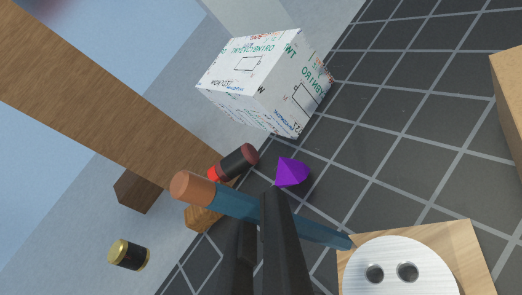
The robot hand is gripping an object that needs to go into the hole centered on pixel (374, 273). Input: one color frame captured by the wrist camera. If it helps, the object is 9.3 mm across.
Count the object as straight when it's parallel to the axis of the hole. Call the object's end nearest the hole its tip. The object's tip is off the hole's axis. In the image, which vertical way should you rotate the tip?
Down
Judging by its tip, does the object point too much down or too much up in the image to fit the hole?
up
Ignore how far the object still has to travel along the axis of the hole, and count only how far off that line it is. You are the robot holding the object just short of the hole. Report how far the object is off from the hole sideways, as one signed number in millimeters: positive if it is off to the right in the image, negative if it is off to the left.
-3.4 mm
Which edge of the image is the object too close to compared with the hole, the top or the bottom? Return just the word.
top
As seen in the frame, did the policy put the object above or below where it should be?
Above
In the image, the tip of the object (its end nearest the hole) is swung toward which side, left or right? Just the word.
right
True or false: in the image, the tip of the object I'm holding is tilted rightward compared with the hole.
True
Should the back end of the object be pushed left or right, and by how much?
Right, 4°
